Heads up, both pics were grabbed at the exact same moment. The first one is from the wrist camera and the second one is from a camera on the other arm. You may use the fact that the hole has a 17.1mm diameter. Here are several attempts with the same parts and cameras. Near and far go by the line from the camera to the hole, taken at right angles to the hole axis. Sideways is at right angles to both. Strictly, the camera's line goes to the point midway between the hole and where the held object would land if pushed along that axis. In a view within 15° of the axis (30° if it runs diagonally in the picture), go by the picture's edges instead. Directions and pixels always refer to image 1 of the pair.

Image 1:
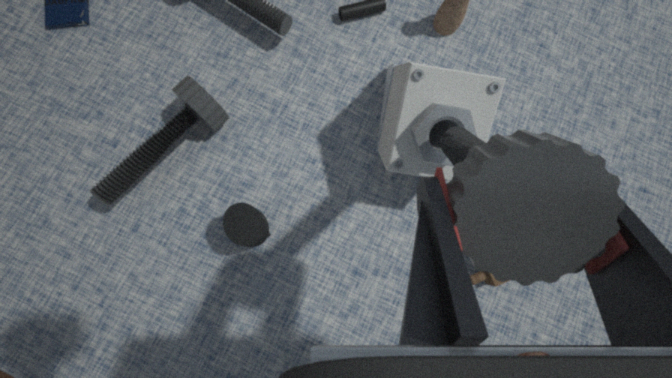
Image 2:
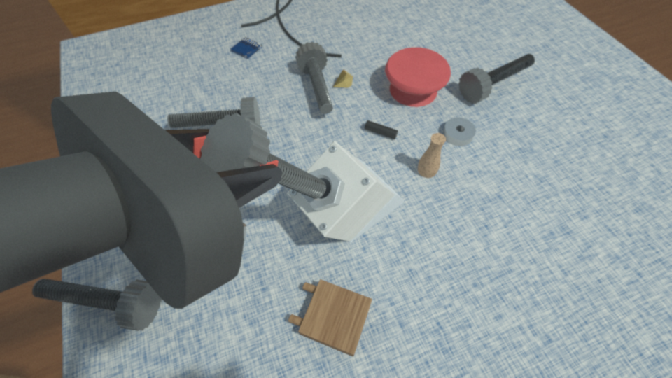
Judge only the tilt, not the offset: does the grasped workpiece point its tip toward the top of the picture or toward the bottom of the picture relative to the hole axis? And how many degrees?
3° up

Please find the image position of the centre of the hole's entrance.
[445, 136]

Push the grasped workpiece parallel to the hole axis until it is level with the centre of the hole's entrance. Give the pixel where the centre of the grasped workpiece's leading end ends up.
[450, 138]

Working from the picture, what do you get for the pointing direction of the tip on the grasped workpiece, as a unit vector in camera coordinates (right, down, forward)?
[0.13, -0.33, 0.94]

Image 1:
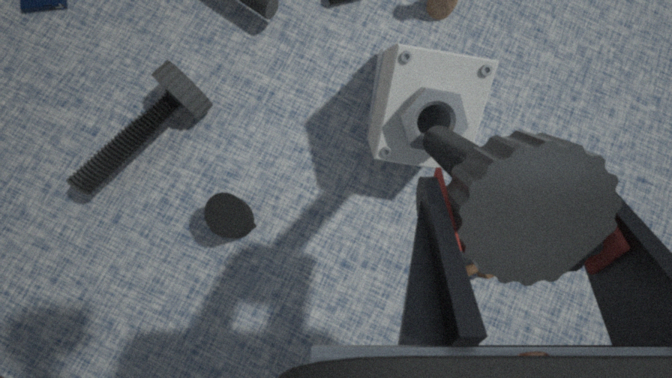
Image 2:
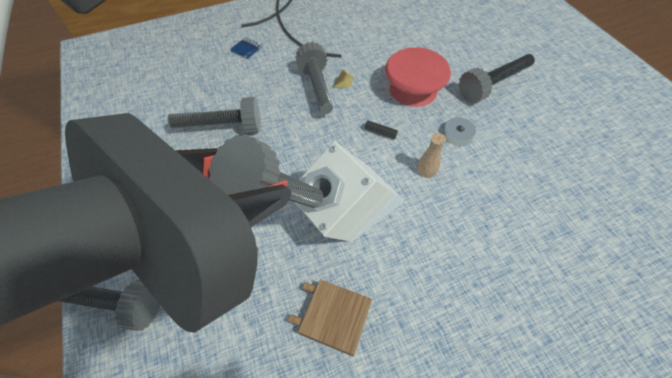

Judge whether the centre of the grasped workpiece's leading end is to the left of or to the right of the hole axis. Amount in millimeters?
1.8 mm right

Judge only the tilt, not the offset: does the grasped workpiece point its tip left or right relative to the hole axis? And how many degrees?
0°

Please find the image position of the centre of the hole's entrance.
[434, 122]

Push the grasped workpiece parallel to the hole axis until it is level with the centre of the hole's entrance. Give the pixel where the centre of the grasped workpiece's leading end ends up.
[436, 139]

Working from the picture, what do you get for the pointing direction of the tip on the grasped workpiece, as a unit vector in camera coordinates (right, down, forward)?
[0.03, -0.34, 0.94]

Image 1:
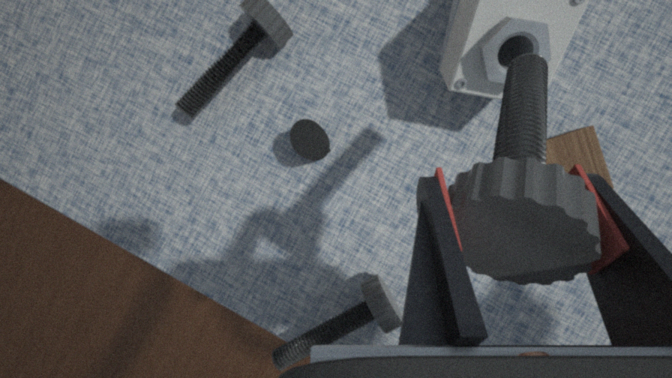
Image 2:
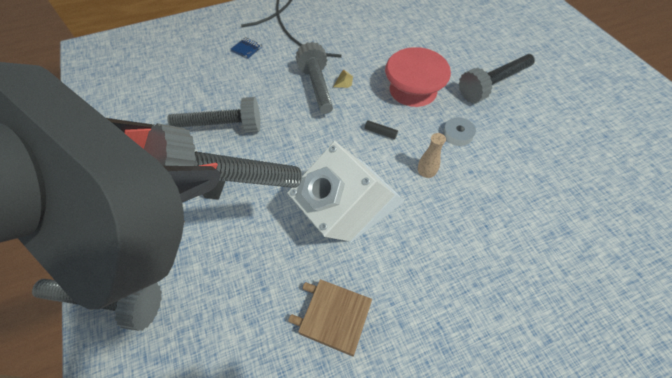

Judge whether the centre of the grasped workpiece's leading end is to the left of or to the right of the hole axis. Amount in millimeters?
4.0 mm left

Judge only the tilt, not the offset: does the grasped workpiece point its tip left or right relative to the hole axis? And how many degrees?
13° right

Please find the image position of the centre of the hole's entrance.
[516, 53]

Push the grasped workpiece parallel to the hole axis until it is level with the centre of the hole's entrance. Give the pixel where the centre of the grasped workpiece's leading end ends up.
[507, 56]

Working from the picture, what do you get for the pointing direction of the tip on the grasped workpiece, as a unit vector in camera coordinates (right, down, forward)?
[0.39, -0.70, 0.60]

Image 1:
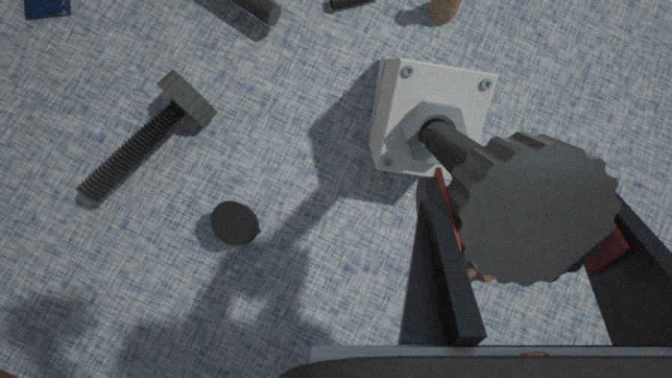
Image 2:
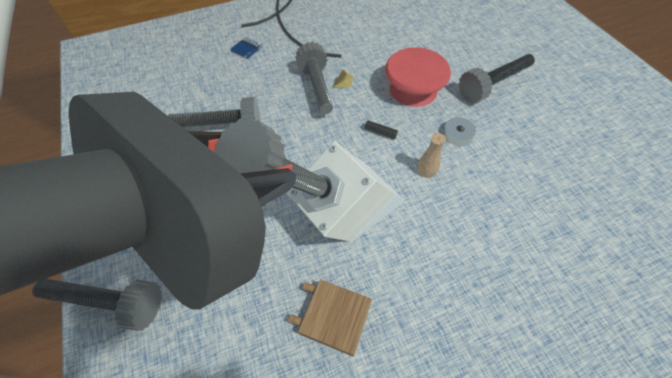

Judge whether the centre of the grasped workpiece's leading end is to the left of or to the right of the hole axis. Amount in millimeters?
0.0 mm

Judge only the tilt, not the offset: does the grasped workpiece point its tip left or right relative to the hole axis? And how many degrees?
0°

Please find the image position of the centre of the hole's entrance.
[435, 135]

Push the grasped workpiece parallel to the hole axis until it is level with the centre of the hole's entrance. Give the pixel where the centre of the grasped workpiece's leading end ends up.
[435, 135]

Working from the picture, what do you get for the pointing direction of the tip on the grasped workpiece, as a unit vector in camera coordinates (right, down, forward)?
[0.03, -0.36, 0.93]

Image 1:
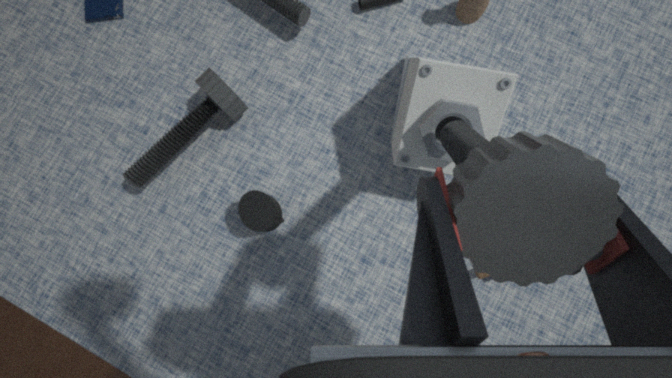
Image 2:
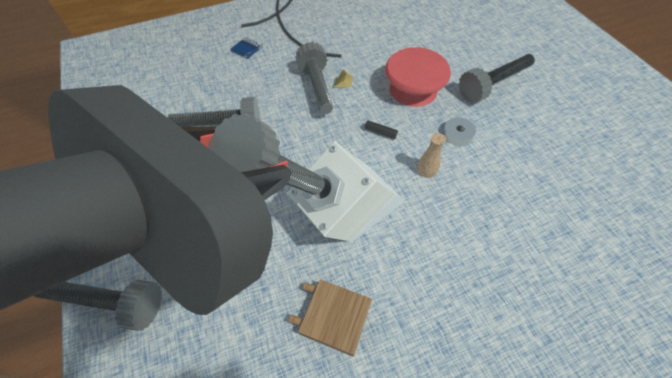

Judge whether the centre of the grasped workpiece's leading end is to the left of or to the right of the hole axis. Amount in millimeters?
0.0 mm

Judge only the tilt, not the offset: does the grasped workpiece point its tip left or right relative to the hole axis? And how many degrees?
0°

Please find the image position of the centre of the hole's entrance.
[452, 133]

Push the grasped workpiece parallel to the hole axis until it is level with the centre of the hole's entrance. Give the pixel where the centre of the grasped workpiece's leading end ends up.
[452, 132]

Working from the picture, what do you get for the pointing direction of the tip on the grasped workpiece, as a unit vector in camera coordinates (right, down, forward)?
[0.13, -0.36, 0.92]
